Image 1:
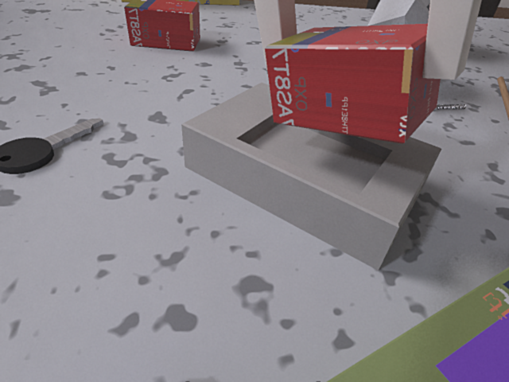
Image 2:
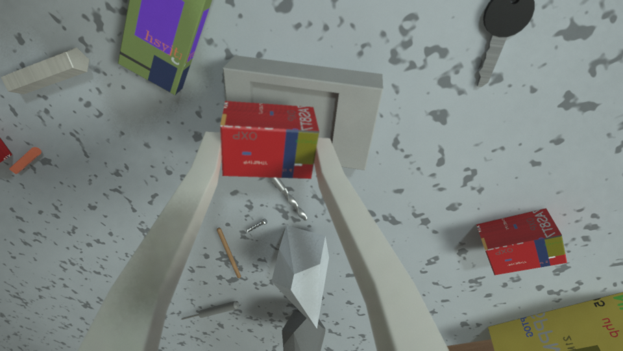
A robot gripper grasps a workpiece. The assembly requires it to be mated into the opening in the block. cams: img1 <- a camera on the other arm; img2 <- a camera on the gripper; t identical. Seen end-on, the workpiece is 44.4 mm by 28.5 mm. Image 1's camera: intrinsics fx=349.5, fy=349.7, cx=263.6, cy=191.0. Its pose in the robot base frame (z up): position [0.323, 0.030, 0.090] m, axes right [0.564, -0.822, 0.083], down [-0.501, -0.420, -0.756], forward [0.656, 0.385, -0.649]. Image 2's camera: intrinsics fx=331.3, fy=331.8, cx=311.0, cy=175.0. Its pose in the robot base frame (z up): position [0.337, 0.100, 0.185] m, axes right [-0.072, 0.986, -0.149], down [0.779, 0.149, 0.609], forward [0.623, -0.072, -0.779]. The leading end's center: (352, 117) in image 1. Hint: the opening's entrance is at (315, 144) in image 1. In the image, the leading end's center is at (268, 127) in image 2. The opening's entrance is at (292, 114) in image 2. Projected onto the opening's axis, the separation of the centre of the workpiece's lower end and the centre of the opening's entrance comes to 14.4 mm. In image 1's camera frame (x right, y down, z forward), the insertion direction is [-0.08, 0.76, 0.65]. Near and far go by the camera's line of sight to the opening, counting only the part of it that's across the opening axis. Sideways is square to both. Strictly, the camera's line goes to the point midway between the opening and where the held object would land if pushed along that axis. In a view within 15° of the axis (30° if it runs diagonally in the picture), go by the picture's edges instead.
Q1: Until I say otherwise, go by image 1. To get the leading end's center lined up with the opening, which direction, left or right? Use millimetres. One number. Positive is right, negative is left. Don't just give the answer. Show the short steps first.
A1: Leading end at (352, 117), opening at (315, 144)
Gap along the axis ≈ 14.4 mm
Pushed straight in, it lands at (342, 152)
Its miss has a component of 28.6 px right
Scale that way ≈ 2.78 px/mm
Offset = 28.6 / 2.78 = 10.3 mm
Answer: -10.3
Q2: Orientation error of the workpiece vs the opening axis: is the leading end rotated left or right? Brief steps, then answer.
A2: Leading end at (352, 117)
20 mm back along its center line: (352, 54)
If it were straight, that would be at (369, 56)
The difference has a component of 16.6 px left
At about 3.39 px/mm, that's 16.6 / 3.39 = 4.9 mm
Its rear end leans asin(4.9 / 20) = 14° that way, so its leading end points right
Answer: Right
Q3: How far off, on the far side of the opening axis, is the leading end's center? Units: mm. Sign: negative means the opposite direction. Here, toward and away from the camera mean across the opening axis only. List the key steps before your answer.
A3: Image 1: leading end at (352, 117), opening at (315, 144)
Image 2: leading end at (268, 127), opening at (292, 114)
Let g be the gap along the axis, d the offset away from image 1's camera, and s the offset to the right in image 1
s ≈ 10.3 mm
In image 1 it looks 11.2 mm out along the axis: 0.85 g + 0.52 d - 0.02 s = 11.2
In image 2 it looks -9.2 mm across the axis (right is positive): 0.6 d - 0.8 s = -9.2
Solving: g = 14.4 mm, d = -1.6 mm
Answer: -1.6
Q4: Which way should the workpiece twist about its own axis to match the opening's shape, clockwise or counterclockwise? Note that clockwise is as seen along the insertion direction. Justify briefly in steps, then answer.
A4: Across its leading end, its midline runs from (298, 110) to (418, 125)
Matched to the opening, that would run from (297, 111) to (420, 123)
So it's rolled about 3° clockwise
Answer: Counterclockwise
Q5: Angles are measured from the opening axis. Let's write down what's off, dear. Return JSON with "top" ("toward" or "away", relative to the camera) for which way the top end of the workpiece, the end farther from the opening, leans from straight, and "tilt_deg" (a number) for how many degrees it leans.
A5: {"top": "away", "tilt_deg": 5}
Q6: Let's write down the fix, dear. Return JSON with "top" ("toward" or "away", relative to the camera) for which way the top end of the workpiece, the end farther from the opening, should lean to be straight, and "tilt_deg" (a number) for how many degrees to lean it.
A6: {"top": "toward", "tilt_deg": 5}
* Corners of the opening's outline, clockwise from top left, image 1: (236, 138), (283, 107), (392, 150), (359, 194)
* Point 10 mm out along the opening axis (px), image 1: (320, 120)
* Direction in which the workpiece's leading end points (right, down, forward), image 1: [0.13, 0.84, 0.53]
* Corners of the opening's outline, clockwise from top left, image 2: (249, 81), (339, 93), (332, 144), (252, 133)
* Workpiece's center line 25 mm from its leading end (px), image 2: (269, 154)
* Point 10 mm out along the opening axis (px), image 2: (289, 123)
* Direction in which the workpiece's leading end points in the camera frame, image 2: [-0.11, -0.63, 0.77]
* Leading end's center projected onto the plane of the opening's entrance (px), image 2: (275, 115)
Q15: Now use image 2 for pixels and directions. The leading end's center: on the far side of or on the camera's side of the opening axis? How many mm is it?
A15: Far side, 5.4 mm
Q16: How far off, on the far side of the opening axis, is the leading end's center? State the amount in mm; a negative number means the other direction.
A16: 5.4
